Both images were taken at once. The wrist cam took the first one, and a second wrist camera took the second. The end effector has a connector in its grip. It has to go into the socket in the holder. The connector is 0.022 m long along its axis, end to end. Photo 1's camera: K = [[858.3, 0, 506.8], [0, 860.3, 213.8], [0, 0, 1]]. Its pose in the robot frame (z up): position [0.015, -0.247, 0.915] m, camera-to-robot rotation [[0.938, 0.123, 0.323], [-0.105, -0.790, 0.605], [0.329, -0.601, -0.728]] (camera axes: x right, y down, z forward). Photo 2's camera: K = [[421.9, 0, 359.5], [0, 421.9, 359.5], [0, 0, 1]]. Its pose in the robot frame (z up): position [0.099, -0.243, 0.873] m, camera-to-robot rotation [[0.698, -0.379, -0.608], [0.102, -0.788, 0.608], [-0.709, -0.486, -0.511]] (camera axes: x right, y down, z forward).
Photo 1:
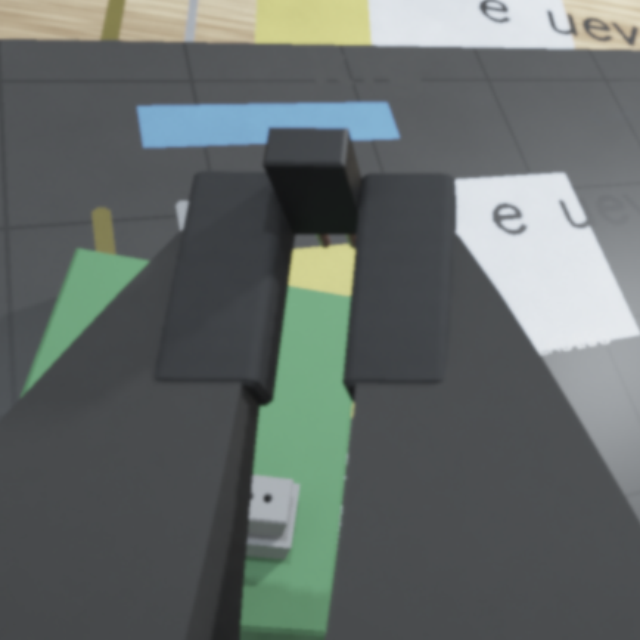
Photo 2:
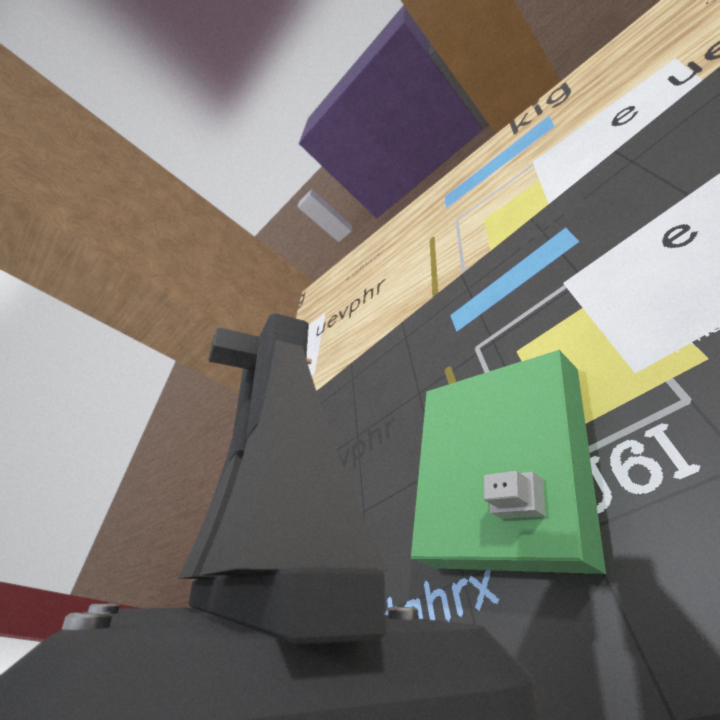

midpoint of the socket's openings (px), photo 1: [258, 497]
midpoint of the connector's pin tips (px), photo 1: [339, 243]
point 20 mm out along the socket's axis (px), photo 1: [271, 455]
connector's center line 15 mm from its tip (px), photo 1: [318, 180]
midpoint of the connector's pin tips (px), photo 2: [308, 364]
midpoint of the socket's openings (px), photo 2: [499, 485]
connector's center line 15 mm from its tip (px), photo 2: [244, 351]
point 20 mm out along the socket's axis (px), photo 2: [464, 463]
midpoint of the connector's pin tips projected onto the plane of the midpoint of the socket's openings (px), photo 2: [499, 483]
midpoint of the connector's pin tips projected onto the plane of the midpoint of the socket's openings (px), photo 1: [258, 494]

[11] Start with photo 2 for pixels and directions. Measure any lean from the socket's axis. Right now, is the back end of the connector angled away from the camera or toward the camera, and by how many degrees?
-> Away from the camera, 9 degrees

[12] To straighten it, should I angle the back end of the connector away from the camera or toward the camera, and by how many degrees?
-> Toward the camera, 9 degrees

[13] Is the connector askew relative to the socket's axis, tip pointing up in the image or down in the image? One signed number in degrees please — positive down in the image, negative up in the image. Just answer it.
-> -19

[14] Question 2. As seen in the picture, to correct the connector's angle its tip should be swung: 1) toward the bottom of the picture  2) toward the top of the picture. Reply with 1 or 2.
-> 1
